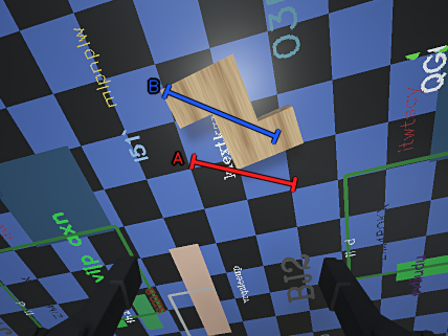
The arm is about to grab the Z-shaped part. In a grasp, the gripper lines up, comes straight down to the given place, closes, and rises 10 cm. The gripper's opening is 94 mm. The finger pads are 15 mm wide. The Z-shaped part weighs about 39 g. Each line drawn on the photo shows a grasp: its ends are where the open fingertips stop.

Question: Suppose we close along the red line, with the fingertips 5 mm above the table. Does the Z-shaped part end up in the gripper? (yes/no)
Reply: no
